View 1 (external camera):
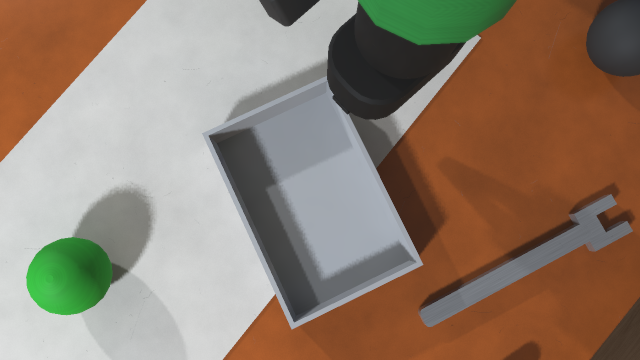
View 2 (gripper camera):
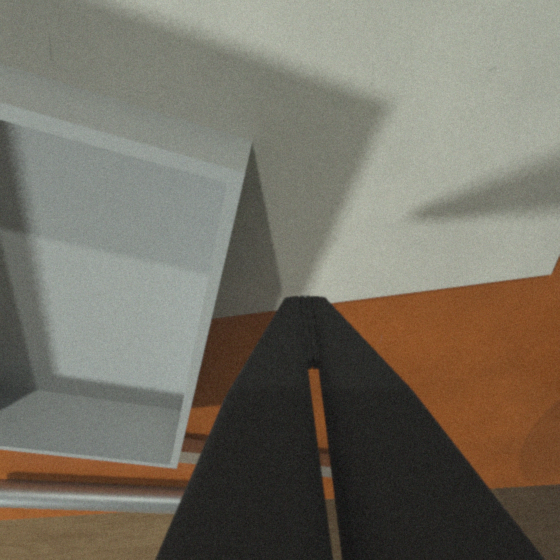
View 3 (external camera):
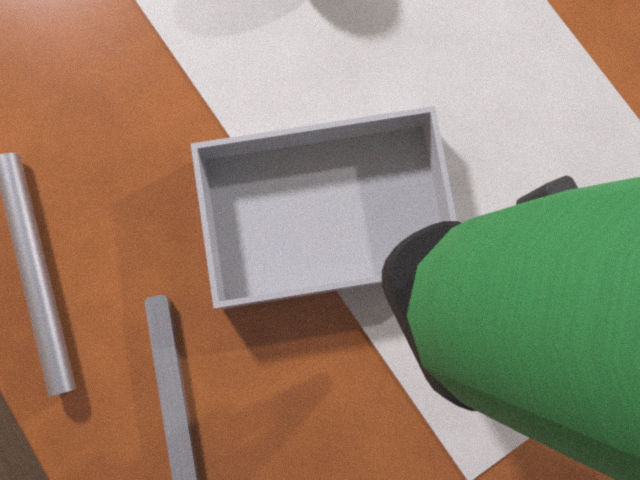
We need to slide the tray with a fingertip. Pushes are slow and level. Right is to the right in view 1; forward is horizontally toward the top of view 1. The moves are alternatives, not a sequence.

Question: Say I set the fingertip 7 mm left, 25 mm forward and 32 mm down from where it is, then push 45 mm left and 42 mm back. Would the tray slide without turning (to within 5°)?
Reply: No.

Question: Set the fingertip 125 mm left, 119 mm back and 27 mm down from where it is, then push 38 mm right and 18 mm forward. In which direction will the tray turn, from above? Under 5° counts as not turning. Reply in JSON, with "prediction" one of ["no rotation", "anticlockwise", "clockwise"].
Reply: {"prediction": "no rotation"}

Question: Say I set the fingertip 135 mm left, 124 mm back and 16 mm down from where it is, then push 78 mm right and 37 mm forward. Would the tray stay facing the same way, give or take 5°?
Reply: Yes
